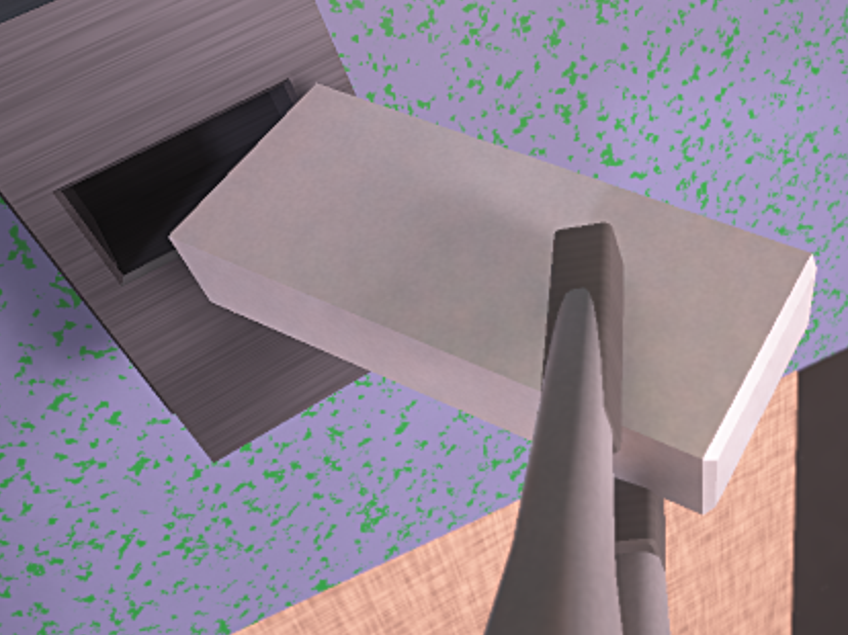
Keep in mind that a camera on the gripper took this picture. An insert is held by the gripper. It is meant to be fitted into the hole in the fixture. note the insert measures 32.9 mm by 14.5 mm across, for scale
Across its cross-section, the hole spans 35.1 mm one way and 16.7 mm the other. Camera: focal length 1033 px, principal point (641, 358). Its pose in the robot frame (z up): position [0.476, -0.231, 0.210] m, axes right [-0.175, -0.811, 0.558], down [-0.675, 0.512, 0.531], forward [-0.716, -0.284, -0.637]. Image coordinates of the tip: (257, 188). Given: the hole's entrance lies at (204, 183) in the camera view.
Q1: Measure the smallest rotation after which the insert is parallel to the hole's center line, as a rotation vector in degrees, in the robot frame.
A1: [-28, 11, 0]
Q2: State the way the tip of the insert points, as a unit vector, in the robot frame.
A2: [0.19, 0.46, -0.87]
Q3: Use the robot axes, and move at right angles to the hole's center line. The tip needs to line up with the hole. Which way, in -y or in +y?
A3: +y
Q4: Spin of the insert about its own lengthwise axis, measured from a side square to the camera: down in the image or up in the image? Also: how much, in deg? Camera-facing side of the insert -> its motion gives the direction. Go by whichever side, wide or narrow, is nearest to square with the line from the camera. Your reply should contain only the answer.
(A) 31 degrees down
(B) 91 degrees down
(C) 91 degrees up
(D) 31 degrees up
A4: D
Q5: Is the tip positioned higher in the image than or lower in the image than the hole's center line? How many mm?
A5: 2.5 mm higher
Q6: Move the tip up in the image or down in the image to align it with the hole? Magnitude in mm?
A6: 2.5 mm down
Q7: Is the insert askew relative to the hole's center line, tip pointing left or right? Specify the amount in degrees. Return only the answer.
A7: 29 degrees left
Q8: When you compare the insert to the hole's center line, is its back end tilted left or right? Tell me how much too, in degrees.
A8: 29 degrees right
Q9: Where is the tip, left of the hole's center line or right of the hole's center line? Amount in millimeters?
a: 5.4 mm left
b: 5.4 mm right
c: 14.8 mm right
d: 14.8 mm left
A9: b
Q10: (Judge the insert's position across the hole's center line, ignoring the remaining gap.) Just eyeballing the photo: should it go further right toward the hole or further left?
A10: It should go further left.
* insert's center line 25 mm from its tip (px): (397, 242)
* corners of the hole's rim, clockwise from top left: (62, 193), (285, 86), (328, 174), (124, 279)
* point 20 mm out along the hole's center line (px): (245, 243)
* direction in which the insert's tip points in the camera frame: [-0.89, -0.35, 0.29]
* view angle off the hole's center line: 29 degrees
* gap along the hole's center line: 10.6 mm
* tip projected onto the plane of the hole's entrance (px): (235, 159)
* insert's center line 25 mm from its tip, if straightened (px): (318, 269)
